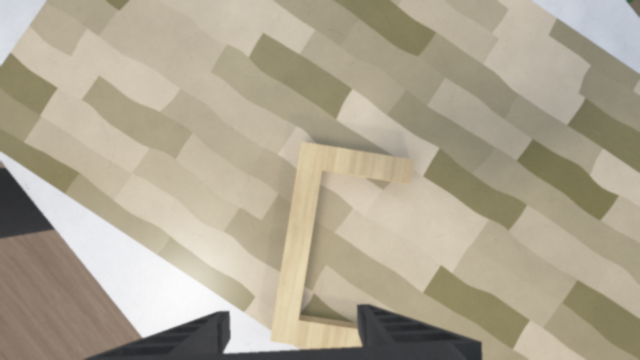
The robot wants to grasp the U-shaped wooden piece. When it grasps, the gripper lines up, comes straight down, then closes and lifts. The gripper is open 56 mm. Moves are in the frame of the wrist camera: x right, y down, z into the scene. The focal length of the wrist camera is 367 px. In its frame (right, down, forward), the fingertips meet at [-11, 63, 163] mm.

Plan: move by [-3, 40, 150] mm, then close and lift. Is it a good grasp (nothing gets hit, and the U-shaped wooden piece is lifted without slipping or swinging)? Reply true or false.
true

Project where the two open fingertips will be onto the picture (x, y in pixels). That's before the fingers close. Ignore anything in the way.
[269, 301] and [335, 298]

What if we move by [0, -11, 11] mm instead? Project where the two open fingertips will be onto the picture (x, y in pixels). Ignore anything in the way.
[236, 292] and [354, 287]

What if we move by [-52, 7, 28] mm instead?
[143, 316] and [251, 311]

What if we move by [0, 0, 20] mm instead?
[240, 308] and [353, 303]
